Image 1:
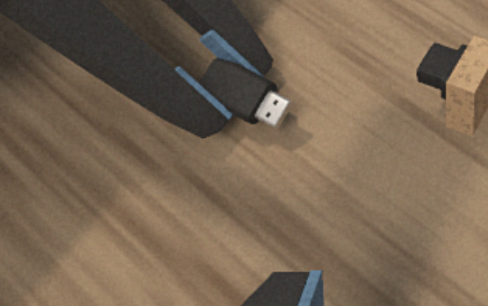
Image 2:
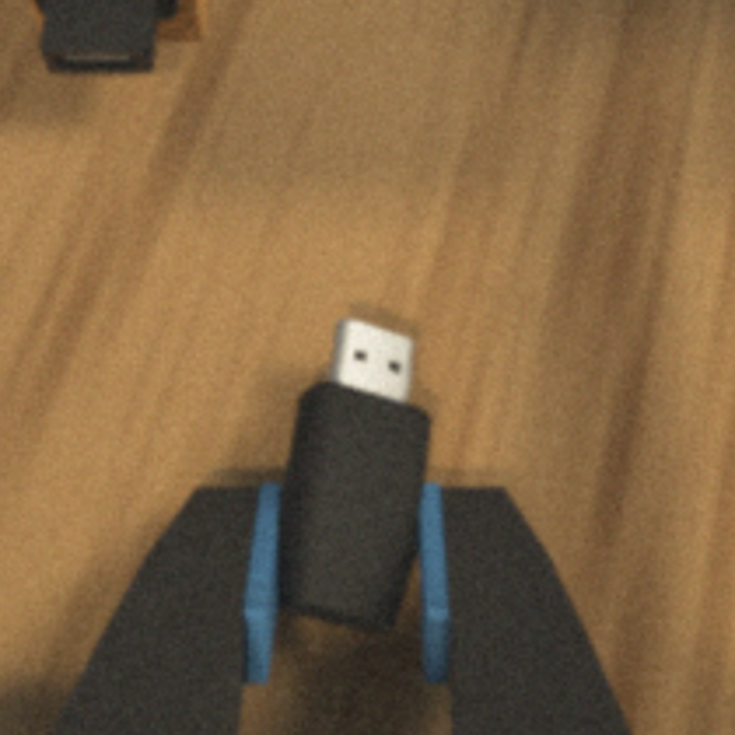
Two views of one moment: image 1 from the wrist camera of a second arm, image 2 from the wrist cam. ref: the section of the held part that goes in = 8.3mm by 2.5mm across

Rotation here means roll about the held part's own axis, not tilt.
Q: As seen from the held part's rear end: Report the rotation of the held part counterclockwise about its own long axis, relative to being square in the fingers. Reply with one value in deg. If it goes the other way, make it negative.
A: -27
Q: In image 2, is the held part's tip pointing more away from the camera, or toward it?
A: away
